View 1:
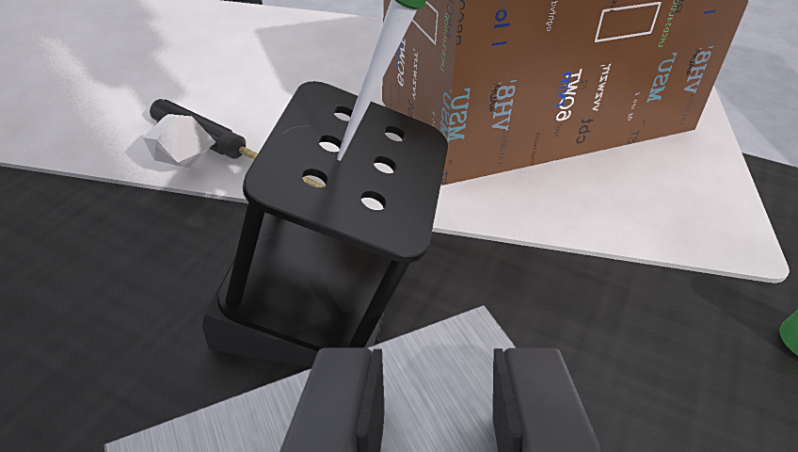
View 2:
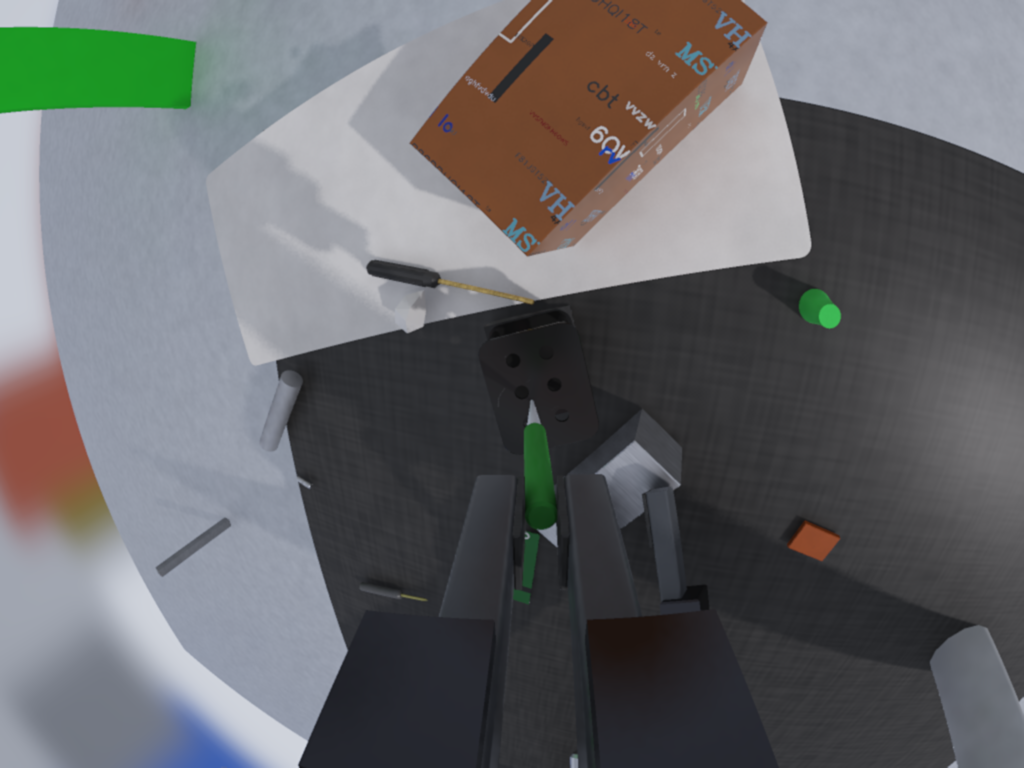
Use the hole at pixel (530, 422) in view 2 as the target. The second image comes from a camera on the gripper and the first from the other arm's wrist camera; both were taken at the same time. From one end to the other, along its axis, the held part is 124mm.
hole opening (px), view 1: x=315, y=177
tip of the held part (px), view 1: x=338, y=158
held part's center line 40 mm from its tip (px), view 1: x=388, y=41
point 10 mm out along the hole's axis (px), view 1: x=324, y=151
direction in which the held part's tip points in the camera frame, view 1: [-0.38, 0.68, 0.63]
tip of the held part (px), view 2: x=532, y=401
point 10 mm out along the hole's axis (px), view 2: x=529, y=429
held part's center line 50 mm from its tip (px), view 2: x=534, y=431
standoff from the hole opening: 0.2 mm
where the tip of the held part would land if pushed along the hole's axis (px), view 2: x=532, y=401
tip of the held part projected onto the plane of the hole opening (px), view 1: x=338, y=159

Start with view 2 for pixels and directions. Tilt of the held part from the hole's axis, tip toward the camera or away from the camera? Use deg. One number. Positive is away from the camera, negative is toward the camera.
3

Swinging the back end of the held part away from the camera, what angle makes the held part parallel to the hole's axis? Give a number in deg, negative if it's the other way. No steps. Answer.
3

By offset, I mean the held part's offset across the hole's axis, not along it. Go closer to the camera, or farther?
Farther.

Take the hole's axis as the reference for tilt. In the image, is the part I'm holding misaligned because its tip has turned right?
No

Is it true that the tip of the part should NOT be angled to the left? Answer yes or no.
yes

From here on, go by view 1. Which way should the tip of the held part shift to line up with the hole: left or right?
left

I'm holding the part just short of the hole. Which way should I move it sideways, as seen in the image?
Left.

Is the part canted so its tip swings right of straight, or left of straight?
Left

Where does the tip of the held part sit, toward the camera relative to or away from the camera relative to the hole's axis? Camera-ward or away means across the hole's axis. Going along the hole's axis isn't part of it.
away

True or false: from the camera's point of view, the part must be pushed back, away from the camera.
False
